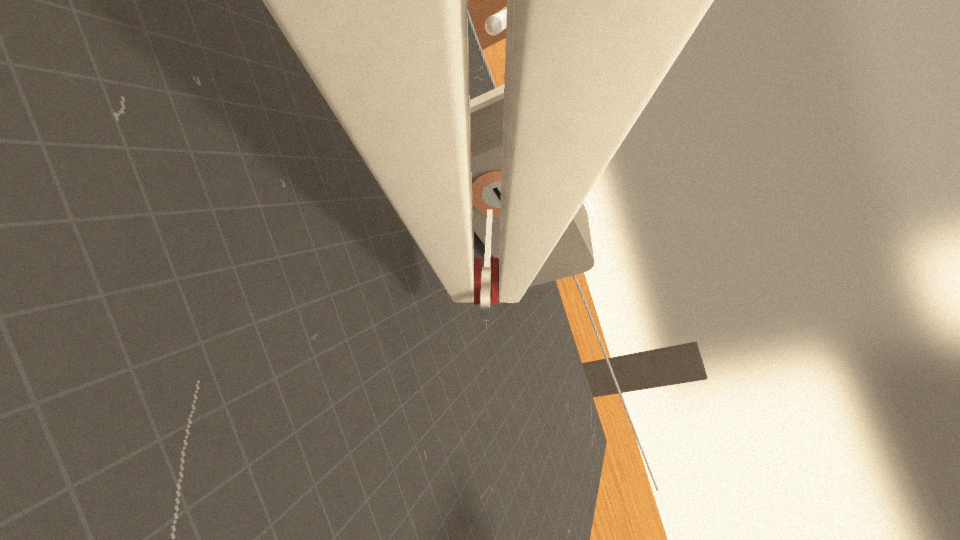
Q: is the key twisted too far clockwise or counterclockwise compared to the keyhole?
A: clockwise
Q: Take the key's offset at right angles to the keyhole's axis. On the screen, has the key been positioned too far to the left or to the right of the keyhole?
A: It has been positioned too far to the left.
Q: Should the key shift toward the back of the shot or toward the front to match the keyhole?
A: Toward the back
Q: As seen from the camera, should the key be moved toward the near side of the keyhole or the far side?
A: far
